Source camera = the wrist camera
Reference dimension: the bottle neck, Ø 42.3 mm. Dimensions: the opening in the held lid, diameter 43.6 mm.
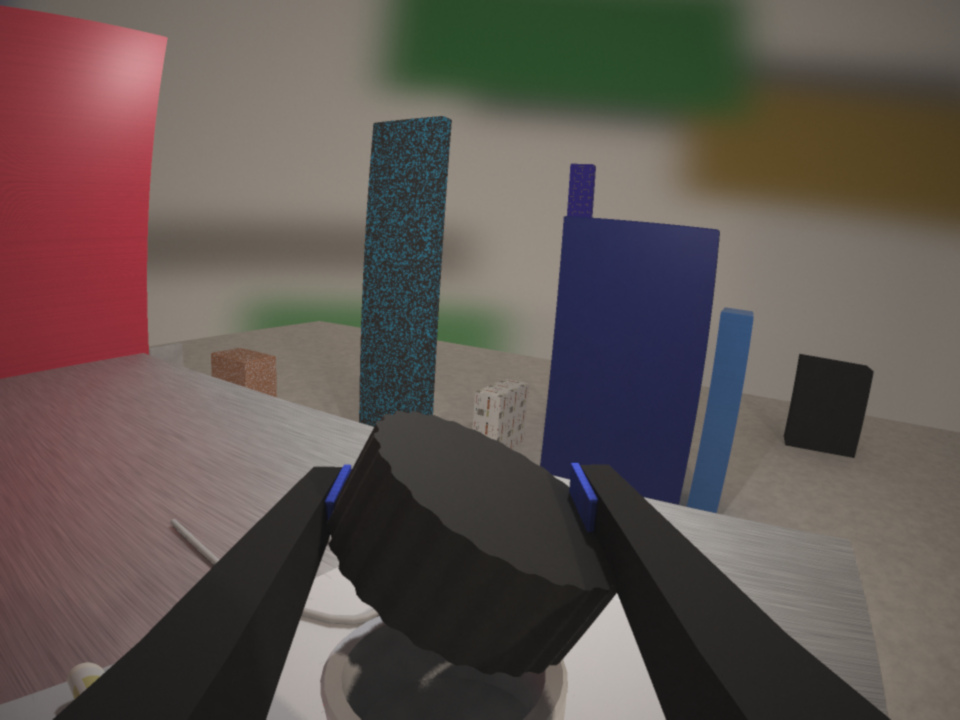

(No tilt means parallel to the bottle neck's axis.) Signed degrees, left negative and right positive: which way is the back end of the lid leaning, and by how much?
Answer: +30°
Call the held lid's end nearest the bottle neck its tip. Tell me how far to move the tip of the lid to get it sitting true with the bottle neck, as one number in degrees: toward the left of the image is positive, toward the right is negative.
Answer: -30°
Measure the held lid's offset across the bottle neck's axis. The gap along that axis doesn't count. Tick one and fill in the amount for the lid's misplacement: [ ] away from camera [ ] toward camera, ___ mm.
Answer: Away from camera, 11 mm
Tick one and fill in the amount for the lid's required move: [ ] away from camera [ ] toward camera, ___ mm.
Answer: Toward camera, 11 mm
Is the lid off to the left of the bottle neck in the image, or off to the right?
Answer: It's off to the right.
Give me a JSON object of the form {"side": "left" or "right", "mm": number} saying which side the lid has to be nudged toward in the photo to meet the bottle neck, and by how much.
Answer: {"side": "left", "mm": 3}
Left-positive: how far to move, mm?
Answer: 3 mm
